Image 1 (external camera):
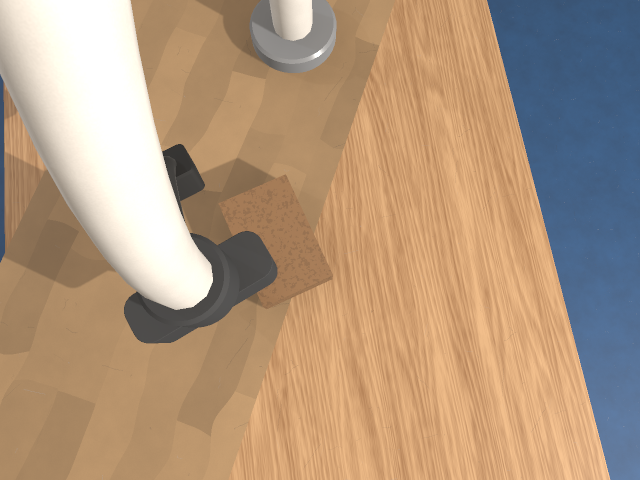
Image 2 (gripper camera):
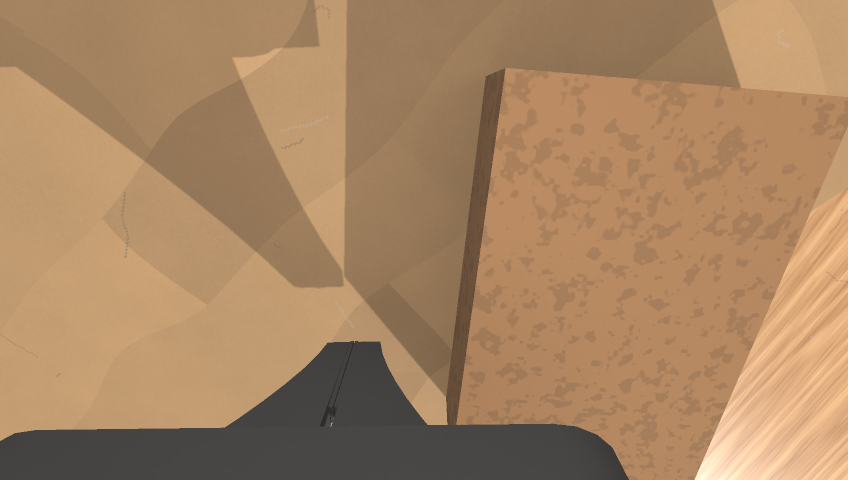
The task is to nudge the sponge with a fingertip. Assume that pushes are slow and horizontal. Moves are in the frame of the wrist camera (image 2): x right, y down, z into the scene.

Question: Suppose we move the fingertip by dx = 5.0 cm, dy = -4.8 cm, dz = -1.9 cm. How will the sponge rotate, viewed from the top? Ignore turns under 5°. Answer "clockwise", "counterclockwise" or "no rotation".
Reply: clockwise
